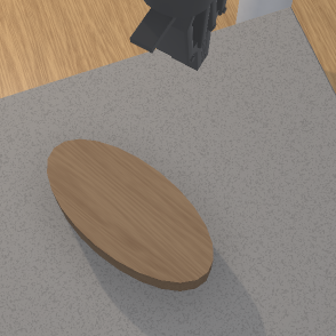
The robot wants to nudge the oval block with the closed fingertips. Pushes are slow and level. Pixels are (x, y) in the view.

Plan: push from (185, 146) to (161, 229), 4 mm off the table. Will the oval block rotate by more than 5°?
Yes

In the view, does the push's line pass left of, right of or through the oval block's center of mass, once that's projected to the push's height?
Right of it

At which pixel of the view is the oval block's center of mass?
(129, 213)
